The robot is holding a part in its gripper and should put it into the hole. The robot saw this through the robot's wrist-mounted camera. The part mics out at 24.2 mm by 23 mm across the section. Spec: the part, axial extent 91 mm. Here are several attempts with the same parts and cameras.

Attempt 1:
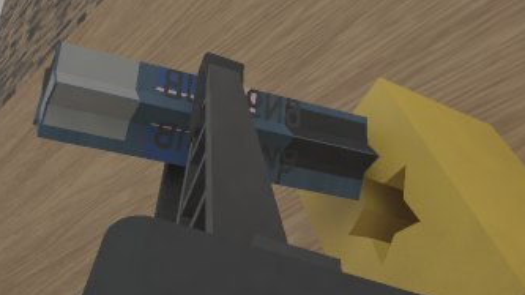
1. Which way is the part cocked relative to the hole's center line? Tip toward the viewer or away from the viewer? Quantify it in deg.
Toward, 9°

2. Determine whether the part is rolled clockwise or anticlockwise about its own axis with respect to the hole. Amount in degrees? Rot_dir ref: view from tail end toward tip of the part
Anticlockwise, 8°

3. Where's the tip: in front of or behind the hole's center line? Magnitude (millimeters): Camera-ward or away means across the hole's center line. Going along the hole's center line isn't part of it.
Behind, 14.8 mm

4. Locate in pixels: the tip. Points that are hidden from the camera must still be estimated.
(355, 159)

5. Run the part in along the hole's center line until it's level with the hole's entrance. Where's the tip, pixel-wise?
(361, 161)

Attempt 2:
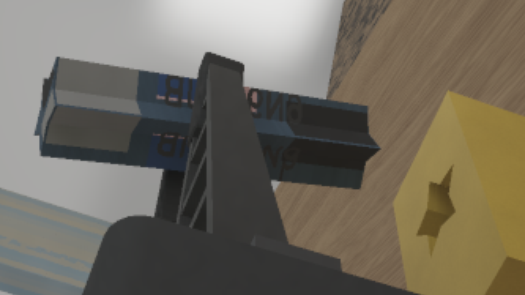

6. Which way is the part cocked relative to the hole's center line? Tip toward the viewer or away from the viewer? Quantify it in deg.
Away, 19°

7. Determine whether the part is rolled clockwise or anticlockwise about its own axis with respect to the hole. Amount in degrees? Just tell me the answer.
Clockwise, 1°

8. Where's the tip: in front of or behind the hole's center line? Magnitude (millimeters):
Behind, 2.4 mm

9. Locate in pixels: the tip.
(356, 146)

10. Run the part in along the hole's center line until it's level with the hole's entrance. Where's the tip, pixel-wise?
(443, 175)

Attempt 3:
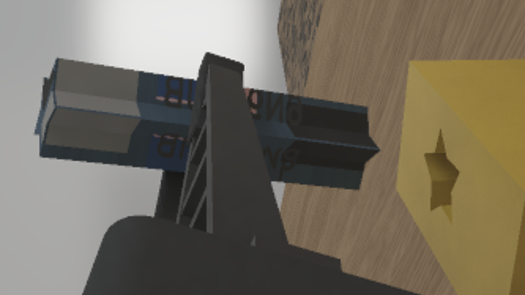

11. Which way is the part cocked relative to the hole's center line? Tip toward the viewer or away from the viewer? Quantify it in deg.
Away, 18°

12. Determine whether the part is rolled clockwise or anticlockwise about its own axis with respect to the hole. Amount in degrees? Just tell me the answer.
Clockwise, 12°

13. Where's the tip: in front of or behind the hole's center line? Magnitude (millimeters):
Behind, 8.2 mm

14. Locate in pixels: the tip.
(356, 147)

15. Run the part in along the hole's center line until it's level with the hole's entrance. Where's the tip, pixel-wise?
(428, 145)

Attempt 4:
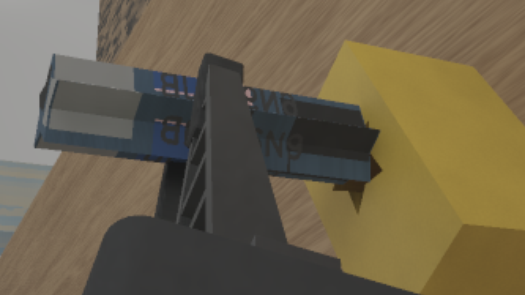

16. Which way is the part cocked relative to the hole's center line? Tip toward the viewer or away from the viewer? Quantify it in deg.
0°

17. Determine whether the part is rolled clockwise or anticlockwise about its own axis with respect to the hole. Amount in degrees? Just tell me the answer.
Anticlockwise, 27°

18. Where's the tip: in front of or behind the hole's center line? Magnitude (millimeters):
In front, 0.8 mm

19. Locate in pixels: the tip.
(357, 147)

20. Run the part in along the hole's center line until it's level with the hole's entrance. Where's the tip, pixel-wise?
(359, 148)
